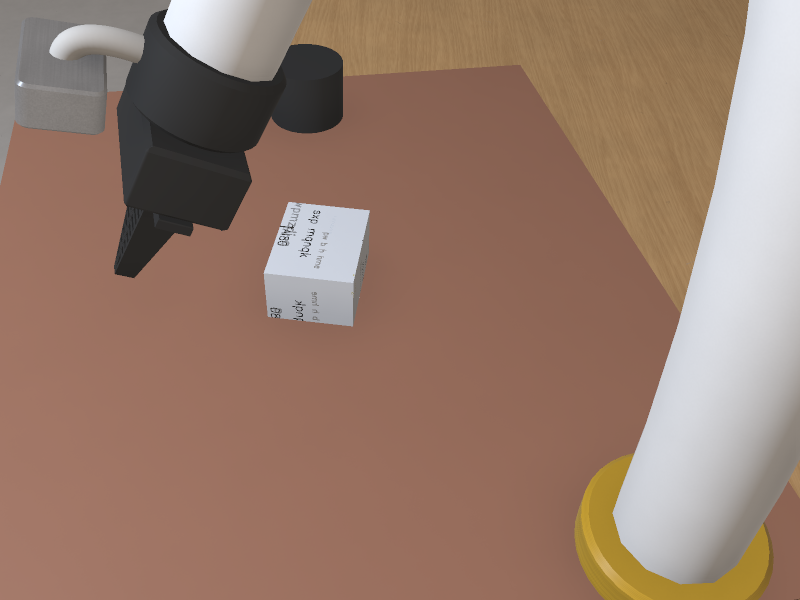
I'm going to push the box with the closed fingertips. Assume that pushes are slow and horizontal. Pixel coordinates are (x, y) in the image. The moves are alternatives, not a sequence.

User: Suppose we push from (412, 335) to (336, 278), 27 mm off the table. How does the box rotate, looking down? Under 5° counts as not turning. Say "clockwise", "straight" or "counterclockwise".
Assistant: clockwise

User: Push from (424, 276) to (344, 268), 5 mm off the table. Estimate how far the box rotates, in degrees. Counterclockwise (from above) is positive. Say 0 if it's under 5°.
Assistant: 16

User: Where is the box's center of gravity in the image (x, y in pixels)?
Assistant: (319, 262)

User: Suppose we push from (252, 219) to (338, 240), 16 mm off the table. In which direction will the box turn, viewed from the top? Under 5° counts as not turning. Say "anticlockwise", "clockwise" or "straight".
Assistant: clockwise

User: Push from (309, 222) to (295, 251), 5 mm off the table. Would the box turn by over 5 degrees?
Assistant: Yes.

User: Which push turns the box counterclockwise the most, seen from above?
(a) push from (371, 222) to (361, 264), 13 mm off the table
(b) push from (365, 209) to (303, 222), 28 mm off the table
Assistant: (b)

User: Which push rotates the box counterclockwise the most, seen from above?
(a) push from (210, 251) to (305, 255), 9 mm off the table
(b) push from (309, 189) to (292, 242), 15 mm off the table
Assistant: (b)
